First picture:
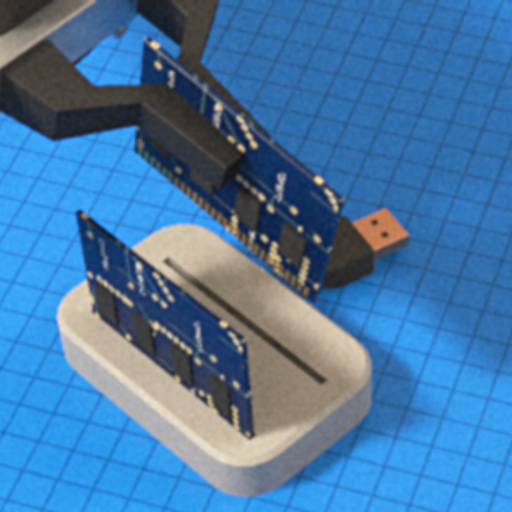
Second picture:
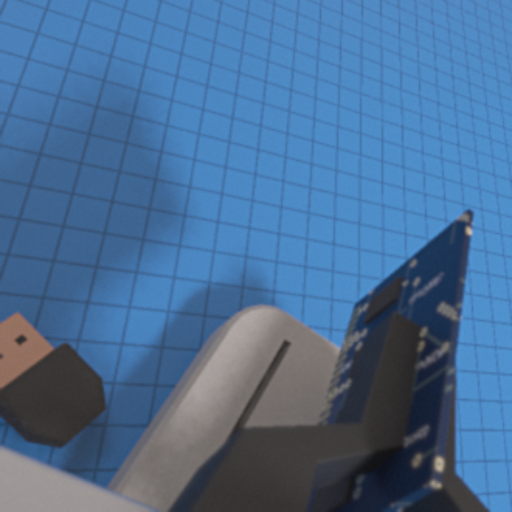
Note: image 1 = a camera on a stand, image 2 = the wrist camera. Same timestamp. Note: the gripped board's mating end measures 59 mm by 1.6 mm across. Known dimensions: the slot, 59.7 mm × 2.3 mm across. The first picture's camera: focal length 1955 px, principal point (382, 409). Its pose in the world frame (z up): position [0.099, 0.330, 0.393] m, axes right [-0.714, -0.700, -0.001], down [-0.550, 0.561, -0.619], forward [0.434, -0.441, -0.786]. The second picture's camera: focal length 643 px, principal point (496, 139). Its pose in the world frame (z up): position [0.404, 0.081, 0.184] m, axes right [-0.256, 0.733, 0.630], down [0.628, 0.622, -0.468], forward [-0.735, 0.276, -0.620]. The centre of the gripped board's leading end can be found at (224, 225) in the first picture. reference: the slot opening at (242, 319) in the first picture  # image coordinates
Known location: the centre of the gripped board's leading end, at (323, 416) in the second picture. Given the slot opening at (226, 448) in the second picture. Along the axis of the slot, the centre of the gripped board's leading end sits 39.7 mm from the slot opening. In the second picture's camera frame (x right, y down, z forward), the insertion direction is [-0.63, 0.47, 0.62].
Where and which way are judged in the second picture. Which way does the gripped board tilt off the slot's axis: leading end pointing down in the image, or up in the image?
down
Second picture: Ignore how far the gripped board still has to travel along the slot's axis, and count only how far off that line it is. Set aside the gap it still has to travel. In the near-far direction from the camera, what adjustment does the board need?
Move it nearer the camera.
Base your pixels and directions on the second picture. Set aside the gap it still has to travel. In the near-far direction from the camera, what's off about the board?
It's too far from the camera.
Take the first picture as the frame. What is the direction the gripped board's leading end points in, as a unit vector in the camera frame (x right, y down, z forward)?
[-0.16, 0.47, 0.87]
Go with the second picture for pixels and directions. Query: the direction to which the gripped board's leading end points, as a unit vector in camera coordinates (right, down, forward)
[-0.67, 0.60, 0.43]
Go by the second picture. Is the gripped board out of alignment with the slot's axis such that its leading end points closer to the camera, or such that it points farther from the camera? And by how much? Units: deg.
10° closer
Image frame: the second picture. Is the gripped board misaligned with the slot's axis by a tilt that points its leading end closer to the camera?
yes
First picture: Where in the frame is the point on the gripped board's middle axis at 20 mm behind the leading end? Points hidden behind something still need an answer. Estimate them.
(232, 176)
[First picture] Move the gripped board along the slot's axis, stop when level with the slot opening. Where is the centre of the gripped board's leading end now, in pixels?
(235, 333)
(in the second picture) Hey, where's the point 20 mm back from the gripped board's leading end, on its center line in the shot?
(381, 373)
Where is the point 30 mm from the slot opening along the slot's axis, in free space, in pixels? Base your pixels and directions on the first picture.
(235, 238)
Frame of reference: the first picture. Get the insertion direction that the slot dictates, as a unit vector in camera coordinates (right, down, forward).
[0.00, 0.62, 0.79]
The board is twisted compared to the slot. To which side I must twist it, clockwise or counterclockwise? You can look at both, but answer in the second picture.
Clockwise
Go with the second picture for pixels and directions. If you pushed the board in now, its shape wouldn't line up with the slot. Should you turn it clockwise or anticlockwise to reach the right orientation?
Turn it clockwise.
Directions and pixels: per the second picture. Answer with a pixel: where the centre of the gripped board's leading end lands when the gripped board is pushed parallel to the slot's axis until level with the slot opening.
(247, 449)
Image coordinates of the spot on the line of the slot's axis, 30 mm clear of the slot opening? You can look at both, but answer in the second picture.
(279, 424)
